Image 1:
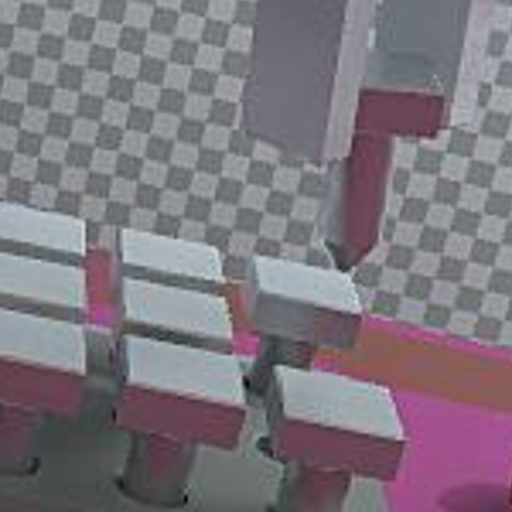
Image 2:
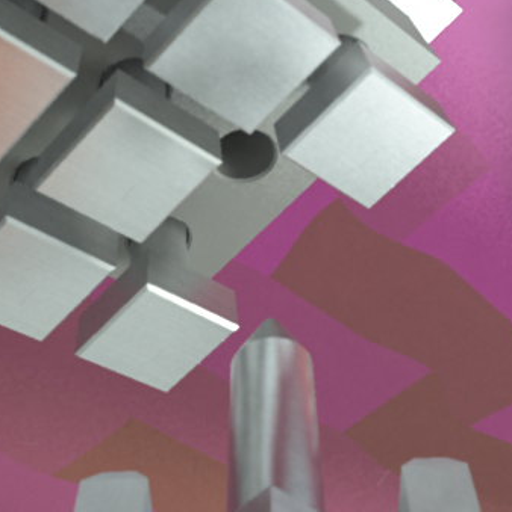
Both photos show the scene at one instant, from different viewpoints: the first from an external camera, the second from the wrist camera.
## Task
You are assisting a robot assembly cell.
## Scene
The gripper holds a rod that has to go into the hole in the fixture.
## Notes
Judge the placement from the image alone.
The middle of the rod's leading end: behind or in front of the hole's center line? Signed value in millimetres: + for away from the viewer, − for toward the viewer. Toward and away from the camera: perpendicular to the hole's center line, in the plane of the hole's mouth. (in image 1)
-0.2
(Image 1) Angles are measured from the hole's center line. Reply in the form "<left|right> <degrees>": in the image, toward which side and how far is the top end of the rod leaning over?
left 6
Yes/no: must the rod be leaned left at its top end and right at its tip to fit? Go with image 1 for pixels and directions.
no
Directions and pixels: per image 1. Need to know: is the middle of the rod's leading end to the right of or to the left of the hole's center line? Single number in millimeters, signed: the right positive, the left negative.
0.4
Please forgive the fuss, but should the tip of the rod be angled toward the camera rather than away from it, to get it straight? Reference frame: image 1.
Yes
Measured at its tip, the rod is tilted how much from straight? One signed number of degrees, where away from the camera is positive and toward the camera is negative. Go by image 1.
+4°
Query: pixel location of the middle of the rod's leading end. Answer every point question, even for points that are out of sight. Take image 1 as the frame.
(343, 269)
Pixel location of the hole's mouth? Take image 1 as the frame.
(289, 448)
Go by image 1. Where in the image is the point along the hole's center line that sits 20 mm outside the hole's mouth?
(321, 337)
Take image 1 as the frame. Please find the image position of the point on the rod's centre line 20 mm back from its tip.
(363, 149)
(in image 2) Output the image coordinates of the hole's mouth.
(243, 156)
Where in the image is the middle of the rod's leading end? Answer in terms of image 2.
(270, 323)
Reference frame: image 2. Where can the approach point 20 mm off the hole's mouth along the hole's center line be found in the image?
(258, 248)
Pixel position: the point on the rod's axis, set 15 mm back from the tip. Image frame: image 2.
(273, 444)
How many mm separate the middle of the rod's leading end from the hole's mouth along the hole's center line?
32.0 mm
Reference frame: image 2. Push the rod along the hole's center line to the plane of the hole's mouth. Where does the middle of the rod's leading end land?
(243, 158)
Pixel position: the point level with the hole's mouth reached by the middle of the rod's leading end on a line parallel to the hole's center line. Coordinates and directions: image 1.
(291, 450)
